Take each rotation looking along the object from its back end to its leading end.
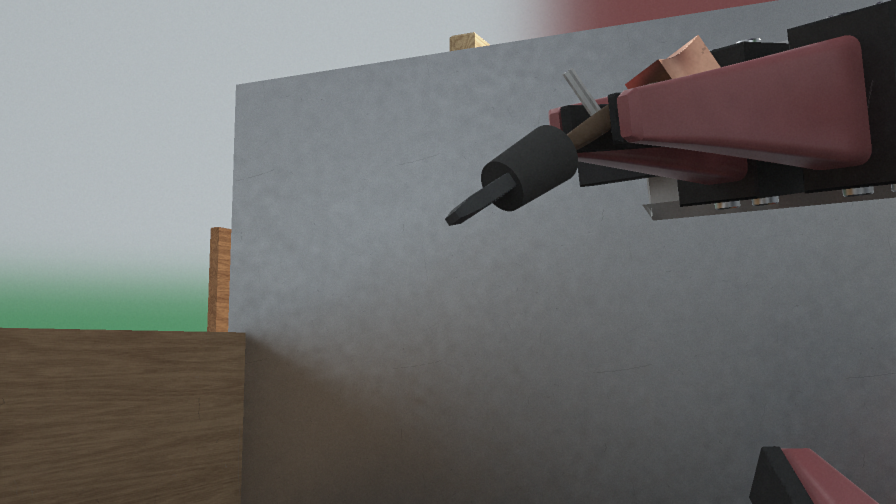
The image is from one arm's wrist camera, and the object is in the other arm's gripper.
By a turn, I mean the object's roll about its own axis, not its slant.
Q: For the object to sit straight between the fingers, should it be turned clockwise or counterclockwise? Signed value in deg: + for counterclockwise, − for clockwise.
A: 17
